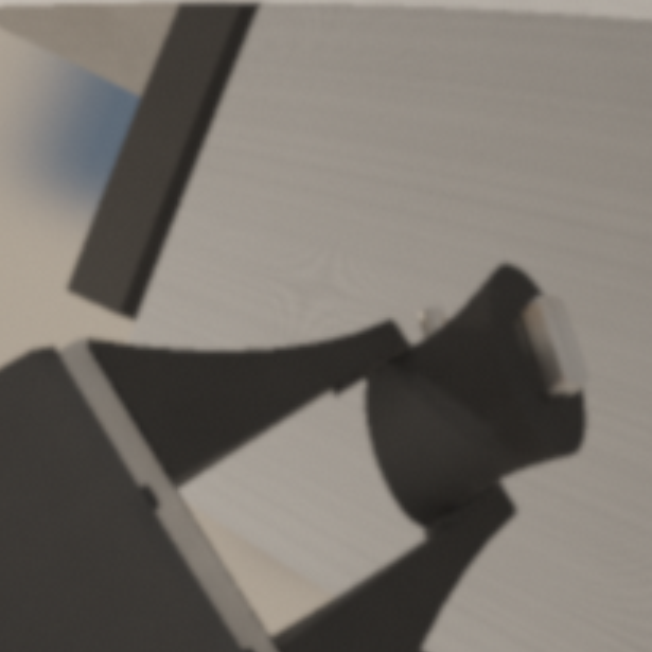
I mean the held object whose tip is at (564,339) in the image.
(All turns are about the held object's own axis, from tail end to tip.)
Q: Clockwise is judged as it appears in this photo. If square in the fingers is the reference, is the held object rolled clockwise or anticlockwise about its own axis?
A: clockwise

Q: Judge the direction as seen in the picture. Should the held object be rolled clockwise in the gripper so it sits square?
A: no

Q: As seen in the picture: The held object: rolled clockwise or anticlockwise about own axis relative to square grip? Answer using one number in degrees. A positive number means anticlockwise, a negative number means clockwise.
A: -22

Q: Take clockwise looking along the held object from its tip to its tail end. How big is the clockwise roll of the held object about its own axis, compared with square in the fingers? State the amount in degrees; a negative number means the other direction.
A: 22
